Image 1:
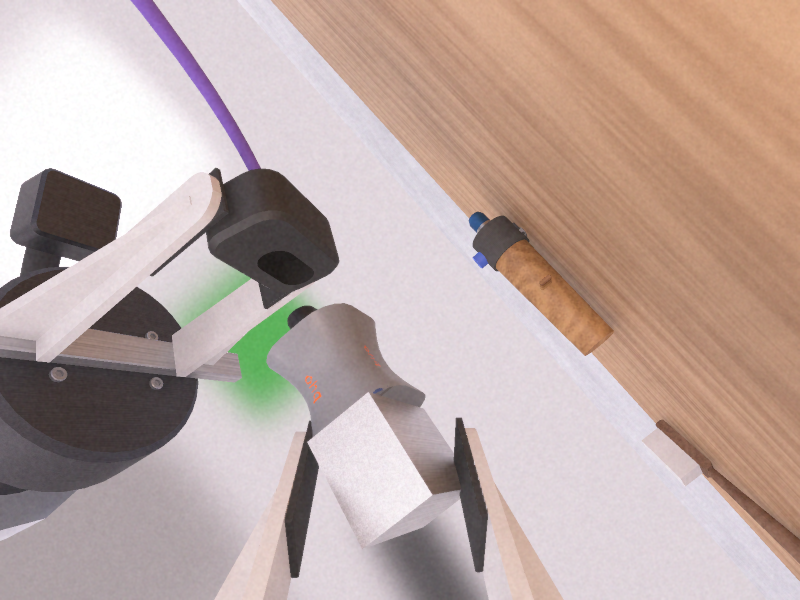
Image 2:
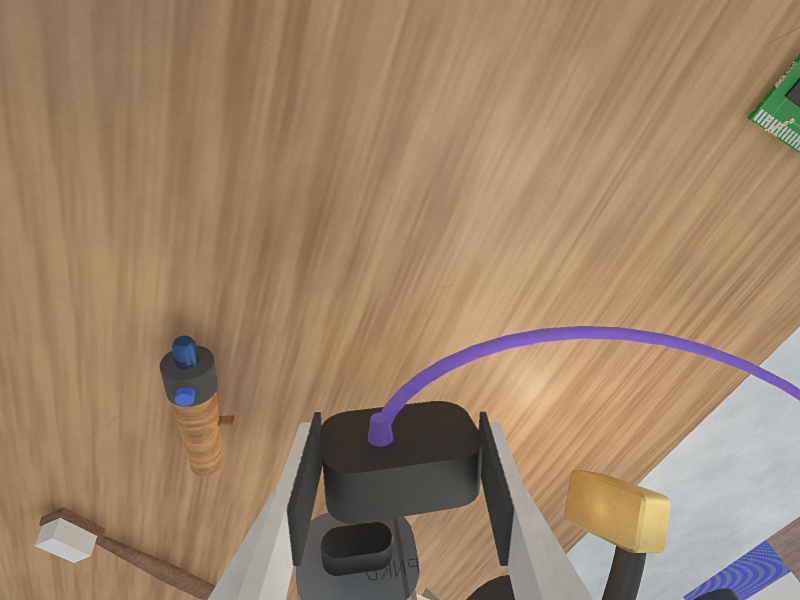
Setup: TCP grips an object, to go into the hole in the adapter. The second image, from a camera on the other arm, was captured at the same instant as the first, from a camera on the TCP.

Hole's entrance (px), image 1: [286, 268]
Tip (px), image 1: [310, 320]
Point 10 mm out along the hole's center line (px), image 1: [293, 297]
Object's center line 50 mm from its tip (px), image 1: [399, 467]
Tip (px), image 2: [357, 539]
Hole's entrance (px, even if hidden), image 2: [381, 490]
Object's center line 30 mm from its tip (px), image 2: [357, 590]
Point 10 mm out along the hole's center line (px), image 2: [382, 520]
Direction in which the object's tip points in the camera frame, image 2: [0.05, -0.81, -0.58]
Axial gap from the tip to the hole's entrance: 15.4 mm
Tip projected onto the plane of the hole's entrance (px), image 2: [355, 493]
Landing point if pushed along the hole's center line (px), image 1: [300, 276]

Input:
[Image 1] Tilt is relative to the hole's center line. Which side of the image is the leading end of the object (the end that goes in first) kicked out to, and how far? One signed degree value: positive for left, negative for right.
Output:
15°

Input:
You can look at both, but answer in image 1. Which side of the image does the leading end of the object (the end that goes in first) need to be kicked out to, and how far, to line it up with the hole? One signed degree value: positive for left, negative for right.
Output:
-15°

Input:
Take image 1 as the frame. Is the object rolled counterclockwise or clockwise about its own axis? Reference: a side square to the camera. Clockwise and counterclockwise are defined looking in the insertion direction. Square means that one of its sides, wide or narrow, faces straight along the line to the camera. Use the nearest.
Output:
Counterclockwise

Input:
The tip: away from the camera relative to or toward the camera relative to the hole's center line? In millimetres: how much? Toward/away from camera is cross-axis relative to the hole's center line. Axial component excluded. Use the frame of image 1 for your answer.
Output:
Away, 6.0 mm

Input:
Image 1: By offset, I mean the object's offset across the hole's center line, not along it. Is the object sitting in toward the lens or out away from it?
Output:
out

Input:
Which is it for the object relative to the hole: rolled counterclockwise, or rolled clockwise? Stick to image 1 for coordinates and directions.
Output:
Counterclockwise

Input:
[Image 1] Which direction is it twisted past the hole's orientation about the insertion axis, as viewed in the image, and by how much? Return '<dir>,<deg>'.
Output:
counterclockwise,2

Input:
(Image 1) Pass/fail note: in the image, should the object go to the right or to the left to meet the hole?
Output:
To the left

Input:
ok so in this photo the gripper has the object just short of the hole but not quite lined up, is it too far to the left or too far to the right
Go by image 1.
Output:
too far to the right

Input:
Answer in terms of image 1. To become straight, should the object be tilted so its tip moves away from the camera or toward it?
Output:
It should be tilted so its tip moves toward the camera.

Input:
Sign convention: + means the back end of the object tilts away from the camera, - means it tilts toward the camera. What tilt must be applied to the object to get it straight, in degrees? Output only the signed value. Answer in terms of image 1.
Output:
+7

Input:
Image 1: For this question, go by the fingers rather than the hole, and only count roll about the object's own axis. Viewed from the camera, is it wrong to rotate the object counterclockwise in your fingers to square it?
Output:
Yes

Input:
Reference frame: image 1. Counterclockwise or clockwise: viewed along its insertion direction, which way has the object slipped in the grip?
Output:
It has slipped counterclockwise in the grip.

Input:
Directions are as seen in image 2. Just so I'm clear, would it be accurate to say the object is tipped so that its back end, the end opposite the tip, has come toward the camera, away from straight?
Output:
No

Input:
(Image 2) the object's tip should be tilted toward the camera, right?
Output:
no
